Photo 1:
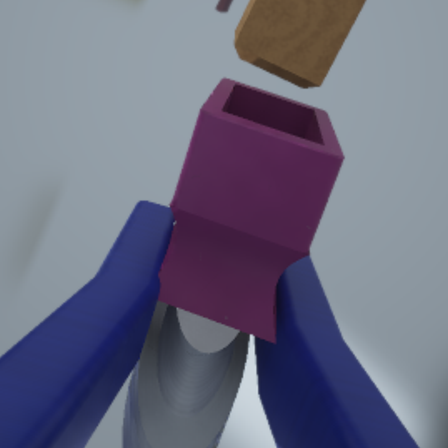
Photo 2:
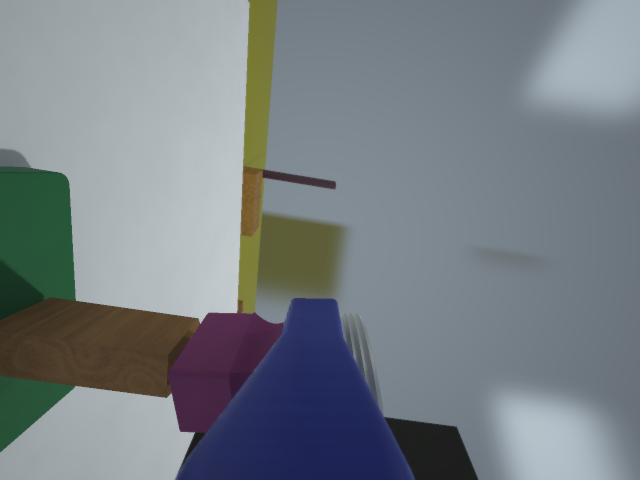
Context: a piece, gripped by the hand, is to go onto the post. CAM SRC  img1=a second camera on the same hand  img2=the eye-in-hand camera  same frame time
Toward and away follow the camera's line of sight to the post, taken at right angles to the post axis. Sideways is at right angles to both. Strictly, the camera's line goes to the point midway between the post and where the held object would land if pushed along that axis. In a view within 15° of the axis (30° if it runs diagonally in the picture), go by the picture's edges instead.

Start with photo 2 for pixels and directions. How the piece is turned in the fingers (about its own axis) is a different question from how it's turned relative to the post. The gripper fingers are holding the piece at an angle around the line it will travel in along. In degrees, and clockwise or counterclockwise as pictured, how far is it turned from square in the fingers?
7 degrees, counterclockwise
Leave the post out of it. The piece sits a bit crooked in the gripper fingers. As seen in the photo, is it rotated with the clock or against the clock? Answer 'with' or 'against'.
against
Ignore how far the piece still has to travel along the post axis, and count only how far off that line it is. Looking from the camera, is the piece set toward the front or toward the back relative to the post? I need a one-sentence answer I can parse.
It is set toward the front.
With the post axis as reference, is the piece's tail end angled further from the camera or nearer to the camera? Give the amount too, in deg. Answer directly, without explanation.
nearer, 5 degrees
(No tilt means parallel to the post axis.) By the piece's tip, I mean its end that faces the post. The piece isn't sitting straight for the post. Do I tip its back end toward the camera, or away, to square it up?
Away
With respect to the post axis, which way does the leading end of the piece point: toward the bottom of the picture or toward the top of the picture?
down
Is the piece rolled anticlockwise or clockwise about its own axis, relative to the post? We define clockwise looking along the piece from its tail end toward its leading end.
anticlockwise
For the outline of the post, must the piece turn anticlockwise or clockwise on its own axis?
clockwise
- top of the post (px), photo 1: (268, 64)
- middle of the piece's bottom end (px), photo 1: (273, 110)
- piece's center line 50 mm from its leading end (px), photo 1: (195, 338)
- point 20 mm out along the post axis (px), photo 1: (224, 151)
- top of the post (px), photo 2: (189, 355)
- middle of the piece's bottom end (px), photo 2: (195, 366)
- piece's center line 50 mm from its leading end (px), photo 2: (348, 368)
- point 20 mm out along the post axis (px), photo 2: (244, 362)
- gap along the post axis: 5.9 mm
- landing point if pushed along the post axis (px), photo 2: (177, 363)
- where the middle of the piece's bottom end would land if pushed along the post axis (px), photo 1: (288, 81)
